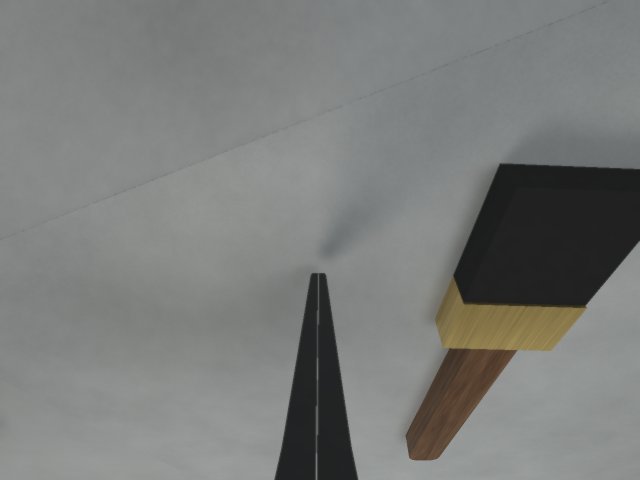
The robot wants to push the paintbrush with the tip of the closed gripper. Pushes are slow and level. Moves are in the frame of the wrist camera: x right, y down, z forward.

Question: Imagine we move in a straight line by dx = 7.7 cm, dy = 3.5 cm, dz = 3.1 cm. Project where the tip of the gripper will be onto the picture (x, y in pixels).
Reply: (501, 353)

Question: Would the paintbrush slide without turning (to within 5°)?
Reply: Yes
